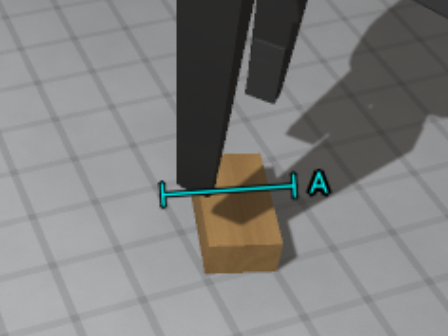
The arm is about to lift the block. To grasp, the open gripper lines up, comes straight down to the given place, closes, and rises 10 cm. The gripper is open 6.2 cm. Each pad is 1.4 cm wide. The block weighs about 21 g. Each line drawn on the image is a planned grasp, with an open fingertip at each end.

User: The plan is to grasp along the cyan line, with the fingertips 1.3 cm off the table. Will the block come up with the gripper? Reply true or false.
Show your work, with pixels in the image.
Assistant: Open fingertips: [162, 194] and [294, 185]
Way in: clear.
The fingers overlap it by 0.6 cm from their tips.
Width at the pads: 3.2 cm
Once gripped, the pads press on it head-on.
Weight: about 21 g
Center of mass: [233, 211], 1.0 cm horizontally from the middle of where it's gripped
The pads can hold that.
Answer: true
